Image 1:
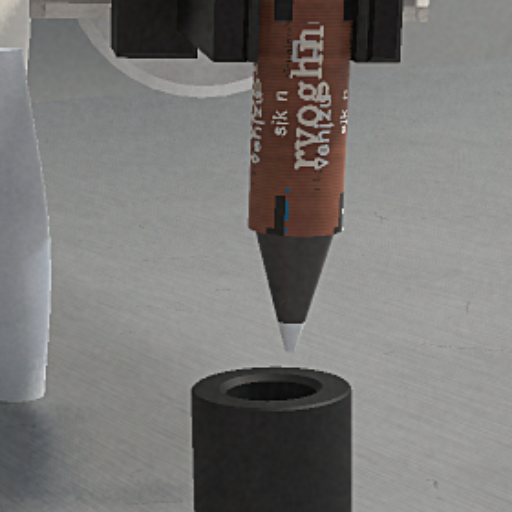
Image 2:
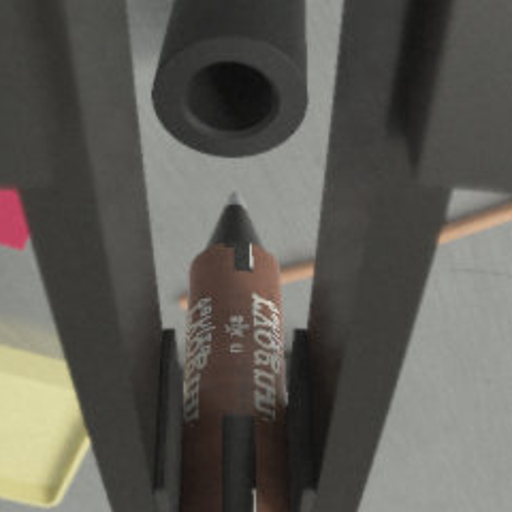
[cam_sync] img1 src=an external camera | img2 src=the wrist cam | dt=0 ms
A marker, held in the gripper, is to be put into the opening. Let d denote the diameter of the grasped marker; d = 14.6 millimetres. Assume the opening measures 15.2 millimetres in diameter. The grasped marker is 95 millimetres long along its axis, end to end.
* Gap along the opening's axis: 10 mm
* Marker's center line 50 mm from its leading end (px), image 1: [303, 29]
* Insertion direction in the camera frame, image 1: [0.04, 0.96, 0.26]
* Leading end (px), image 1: [290, 351]
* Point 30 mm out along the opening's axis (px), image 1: [267, 209]
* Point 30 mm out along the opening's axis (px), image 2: [217, 213]
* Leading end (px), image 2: [234, 195]
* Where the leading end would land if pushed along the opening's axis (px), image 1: [290, 409]
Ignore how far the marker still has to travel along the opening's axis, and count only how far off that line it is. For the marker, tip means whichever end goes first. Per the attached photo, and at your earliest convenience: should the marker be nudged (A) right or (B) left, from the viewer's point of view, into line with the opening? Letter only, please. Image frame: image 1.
B
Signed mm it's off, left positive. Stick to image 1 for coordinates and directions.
-3 mm
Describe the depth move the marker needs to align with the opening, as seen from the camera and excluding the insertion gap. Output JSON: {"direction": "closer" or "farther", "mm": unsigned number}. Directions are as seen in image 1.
{"direction": "farther", "mm": 14}
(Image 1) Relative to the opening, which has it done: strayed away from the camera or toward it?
toward
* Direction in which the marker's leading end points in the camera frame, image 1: [-0.01, 0.97, 0.26]
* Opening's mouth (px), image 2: [229, 100]
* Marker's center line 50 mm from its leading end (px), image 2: [234, 433]
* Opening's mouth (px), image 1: [270, 386]
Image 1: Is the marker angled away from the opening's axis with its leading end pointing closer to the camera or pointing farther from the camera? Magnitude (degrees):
0 degrees
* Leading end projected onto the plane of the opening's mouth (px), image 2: [237, 162]
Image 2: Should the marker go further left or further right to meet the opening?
left
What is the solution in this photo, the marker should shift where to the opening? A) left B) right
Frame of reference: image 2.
A
